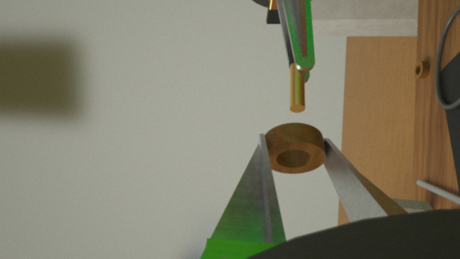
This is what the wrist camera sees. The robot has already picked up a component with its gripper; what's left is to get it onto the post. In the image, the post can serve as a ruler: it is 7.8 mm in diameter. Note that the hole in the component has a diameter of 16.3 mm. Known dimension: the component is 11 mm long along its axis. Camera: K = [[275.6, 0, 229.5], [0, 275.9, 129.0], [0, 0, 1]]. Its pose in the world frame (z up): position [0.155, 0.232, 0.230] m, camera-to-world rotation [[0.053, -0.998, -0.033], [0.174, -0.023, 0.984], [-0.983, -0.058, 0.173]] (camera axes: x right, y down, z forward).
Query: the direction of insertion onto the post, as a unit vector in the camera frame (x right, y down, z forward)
[0.11, -0.88, 0.47]
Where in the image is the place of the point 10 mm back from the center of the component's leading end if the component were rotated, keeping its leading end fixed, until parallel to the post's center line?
(292, 159)
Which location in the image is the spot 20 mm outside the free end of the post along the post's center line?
(297, 143)
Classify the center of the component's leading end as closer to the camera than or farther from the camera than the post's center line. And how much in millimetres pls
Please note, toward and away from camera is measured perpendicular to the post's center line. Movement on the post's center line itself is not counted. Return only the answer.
farther, 1 mm
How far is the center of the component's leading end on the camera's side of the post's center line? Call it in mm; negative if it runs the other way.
-1
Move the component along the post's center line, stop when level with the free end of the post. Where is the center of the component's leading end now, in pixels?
(292, 110)
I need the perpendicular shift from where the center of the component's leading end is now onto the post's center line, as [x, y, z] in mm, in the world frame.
[0.8, -1.3, -2.4]
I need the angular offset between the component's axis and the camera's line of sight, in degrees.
55 degrees
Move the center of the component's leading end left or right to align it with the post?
right
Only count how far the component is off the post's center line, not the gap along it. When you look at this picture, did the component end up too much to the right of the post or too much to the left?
left
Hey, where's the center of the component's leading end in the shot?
(292, 140)
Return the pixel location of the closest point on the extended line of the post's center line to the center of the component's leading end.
(297, 139)
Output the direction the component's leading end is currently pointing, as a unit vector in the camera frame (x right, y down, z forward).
[0.07, -0.80, 0.60]
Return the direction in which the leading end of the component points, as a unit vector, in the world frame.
[0.78, 0.62, 0.08]
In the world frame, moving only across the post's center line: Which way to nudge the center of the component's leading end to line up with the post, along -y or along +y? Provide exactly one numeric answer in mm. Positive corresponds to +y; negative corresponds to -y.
-1
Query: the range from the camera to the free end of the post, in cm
14.7 cm
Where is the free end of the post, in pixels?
(297, 108)
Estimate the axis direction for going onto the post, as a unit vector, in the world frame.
[0.87, 0.50, 0.03]
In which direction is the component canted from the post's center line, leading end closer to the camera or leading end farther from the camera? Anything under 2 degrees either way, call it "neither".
farther
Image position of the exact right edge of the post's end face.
(305, 108)
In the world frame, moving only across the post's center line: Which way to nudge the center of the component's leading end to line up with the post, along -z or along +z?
-z
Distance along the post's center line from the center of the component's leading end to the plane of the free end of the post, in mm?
18 mm
